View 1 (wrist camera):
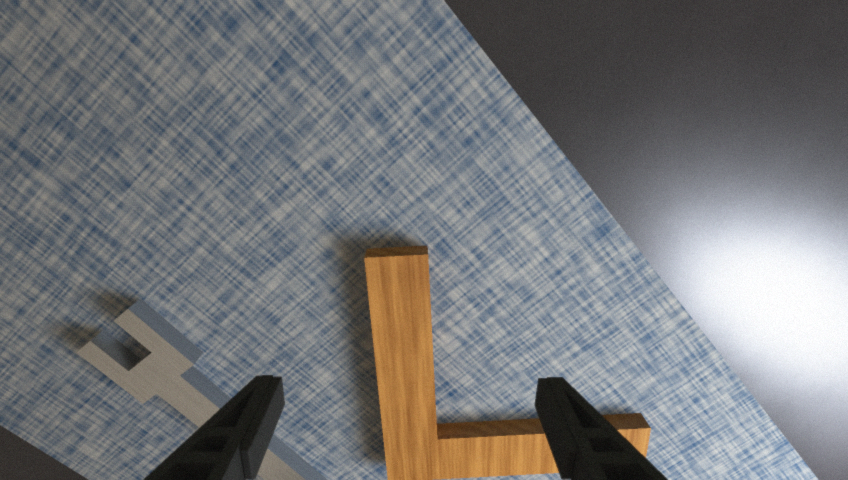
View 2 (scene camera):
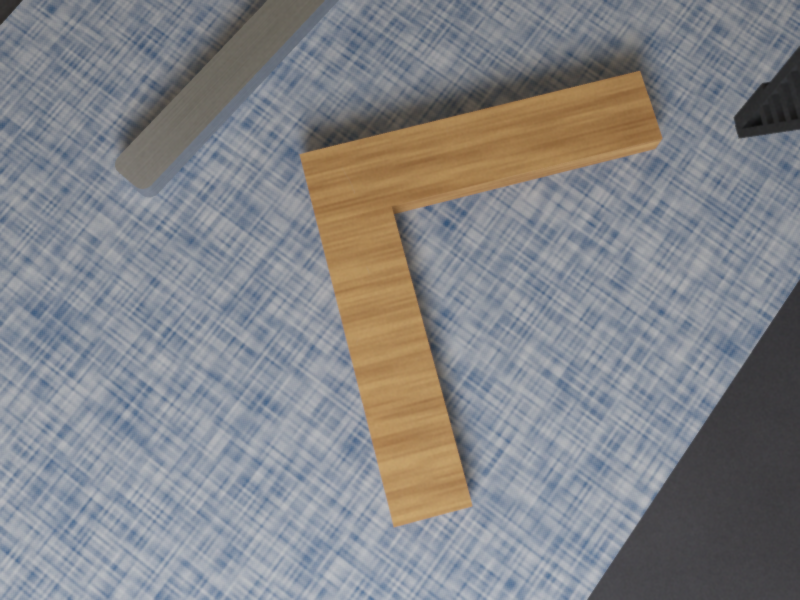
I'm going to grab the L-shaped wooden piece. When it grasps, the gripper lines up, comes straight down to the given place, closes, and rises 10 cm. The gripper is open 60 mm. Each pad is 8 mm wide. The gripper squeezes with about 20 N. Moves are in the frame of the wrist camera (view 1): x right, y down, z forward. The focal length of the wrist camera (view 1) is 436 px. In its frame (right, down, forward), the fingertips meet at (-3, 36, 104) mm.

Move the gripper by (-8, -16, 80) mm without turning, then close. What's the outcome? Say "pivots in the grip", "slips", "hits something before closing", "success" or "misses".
success
